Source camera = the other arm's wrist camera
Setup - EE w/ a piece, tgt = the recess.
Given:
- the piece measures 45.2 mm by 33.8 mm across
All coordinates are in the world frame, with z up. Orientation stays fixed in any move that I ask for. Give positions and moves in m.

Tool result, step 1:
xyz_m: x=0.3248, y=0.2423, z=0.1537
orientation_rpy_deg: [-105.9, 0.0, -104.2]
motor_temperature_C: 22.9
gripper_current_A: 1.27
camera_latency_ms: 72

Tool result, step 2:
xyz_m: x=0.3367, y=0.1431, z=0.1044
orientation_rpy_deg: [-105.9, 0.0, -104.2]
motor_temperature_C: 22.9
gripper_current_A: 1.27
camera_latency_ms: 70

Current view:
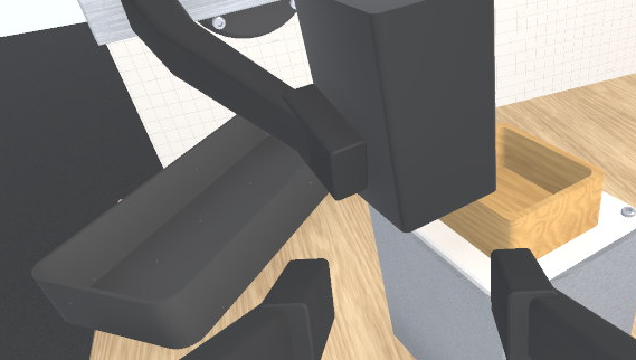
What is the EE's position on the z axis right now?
0.1044

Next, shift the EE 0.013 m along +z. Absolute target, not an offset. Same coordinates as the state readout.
x=0.3367, y=0.1431, z=0.1174

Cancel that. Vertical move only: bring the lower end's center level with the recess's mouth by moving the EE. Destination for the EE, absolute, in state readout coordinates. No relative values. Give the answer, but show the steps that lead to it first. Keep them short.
Now at x=0.3367, y=0.1431, z=0.1044
Move by x=0.0000, y=0.0000, z=-0.0097
x: 0.3367 + 0.0000 = 0.3367
y: 0.1431 + 0.0000 = 0.1431
z: 0.1044 - 0.0097 = 0.0947
=> x=0.3367, y=0.1431, z=0.0947
